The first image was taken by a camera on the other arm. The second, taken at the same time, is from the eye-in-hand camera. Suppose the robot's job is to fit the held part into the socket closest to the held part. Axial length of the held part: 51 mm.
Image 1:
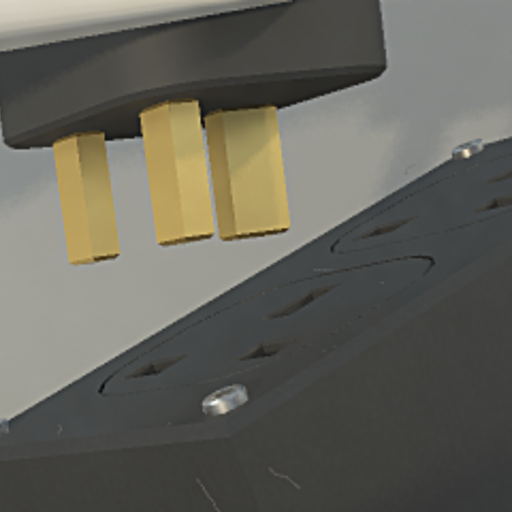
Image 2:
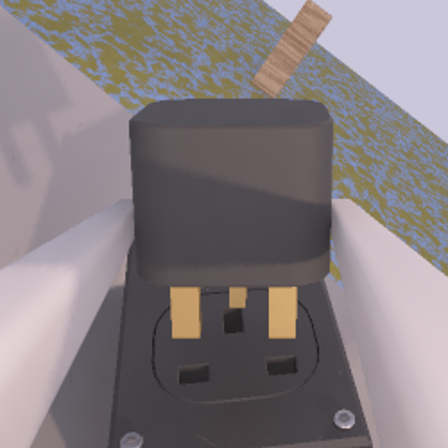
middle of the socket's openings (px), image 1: [260, 326]
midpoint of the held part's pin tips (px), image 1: [204, 243]
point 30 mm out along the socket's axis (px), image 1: [170, 100]
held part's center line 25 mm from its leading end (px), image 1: [178, 35]
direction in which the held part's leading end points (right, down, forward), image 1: [0.15, 0.98, 0.15]
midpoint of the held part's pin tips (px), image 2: [236, 315]
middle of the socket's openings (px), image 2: [234, 340]
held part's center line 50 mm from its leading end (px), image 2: [233, 115]
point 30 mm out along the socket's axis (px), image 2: [231, 251]
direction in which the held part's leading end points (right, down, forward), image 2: [0.00, 0.97, 0.24]
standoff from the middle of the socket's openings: 12.7 mm
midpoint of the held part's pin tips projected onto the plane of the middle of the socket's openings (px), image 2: [237, 351]
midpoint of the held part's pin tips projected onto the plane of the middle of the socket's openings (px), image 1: [242, 338]

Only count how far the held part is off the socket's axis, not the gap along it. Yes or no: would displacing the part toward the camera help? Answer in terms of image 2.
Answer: No

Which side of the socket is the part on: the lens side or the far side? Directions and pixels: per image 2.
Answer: the lens side

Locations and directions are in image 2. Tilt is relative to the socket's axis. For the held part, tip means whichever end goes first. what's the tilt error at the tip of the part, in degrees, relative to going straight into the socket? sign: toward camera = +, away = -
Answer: +17°

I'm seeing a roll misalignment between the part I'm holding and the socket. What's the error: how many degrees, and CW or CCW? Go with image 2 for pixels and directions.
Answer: 7° CW

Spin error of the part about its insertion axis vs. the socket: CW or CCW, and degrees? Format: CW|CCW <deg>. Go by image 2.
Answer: CW 7

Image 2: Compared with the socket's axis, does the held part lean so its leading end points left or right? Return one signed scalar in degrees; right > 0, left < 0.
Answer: -1

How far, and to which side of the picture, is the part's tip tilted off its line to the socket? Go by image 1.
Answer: 15° to the left

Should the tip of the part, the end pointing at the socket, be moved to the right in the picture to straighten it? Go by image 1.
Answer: Yes
